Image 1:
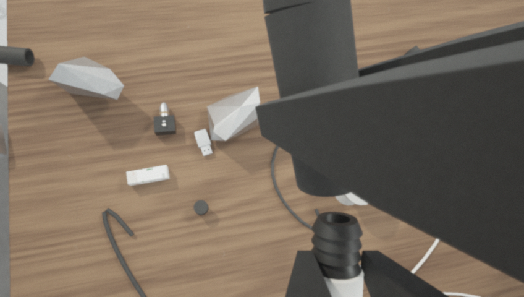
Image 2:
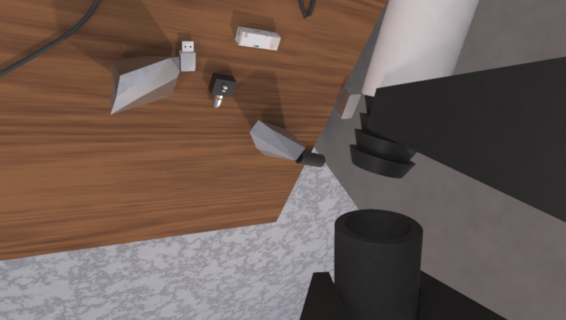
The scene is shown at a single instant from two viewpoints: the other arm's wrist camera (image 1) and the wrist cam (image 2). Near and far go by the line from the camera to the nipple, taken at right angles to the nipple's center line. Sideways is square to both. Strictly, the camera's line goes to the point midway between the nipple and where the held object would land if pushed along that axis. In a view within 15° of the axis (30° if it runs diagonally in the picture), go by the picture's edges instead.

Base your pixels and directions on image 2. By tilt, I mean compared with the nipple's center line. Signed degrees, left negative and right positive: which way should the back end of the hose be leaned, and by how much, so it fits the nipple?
-15°
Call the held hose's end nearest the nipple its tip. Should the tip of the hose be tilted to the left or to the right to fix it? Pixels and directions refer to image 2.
The tip should be tilted to the right.
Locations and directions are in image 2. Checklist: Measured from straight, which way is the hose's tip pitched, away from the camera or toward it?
The tip is pitched 6° toward the camera.
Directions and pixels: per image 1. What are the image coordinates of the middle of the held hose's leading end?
(332, 179)
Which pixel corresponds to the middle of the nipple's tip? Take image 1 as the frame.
(337, 218)
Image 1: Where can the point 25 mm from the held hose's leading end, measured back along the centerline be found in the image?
(320, 101)
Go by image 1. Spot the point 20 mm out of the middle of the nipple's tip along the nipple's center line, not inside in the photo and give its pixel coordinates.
(339, 159)
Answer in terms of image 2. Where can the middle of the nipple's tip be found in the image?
(376, 169)
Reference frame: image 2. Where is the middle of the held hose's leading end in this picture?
(377, 224)
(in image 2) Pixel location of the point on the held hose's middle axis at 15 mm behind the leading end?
(375, 275)
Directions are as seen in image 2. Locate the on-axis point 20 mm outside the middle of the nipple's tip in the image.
(353, 239)
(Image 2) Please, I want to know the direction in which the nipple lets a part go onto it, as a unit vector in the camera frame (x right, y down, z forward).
[0.24, -0.94, -0.23]
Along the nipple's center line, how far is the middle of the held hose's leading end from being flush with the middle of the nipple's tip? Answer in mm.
14.2 mm
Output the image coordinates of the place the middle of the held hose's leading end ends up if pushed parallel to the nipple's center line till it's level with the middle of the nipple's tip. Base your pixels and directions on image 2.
(394, 174)
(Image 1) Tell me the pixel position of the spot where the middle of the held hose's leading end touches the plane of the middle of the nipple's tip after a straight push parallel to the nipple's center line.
(330, 222)
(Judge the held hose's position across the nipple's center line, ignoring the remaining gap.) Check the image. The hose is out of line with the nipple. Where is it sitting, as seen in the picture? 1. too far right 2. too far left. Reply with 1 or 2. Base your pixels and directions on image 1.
2
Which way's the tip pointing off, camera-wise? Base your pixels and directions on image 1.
Away from the camera.
